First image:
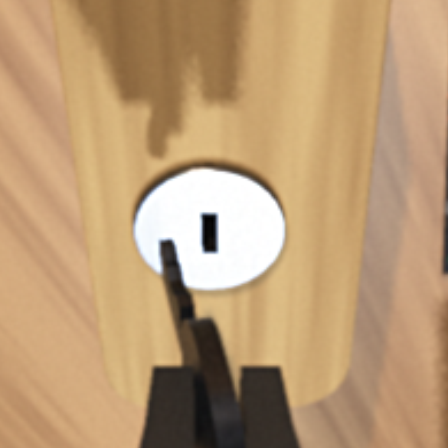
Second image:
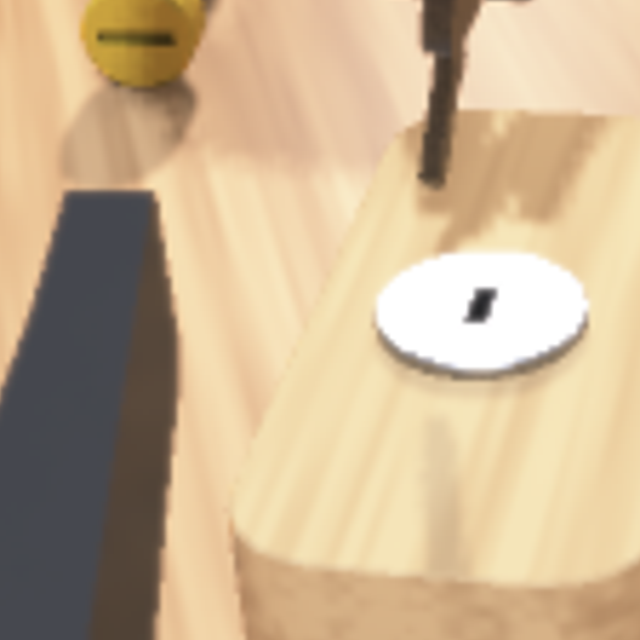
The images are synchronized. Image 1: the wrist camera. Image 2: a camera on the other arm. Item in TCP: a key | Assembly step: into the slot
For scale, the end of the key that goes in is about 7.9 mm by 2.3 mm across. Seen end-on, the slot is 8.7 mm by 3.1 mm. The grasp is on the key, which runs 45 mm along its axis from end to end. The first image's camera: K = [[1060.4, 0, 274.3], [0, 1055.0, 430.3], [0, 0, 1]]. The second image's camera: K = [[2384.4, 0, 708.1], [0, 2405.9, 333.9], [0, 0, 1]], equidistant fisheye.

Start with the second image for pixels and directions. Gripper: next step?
Swing the key's rear end 9.1° left and 7.4° farther from the camera, pivoting on its tip. Roll it 2.0° counterclockwise, as seen from its rear end. Shift the key 4.6 mm right and 8.6 mm closer to the camera. Then slide it straight in.
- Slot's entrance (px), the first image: (209, 233)
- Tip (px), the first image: (165, 244)
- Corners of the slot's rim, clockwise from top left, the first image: (199, 211), (218, 211), (219, 254), (200, 254)
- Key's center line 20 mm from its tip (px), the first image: (192, 347)
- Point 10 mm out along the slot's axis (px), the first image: (211, 275)
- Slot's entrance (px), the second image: (481, 305)
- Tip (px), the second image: (433, 183)
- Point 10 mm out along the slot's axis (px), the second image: (477, 228)
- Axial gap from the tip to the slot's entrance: 11.1 mm
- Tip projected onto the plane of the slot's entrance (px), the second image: (438, 268)
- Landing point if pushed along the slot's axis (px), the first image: (166, 196)
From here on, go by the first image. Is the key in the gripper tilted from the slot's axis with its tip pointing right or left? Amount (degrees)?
10.7° left
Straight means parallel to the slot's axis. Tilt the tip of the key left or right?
Right
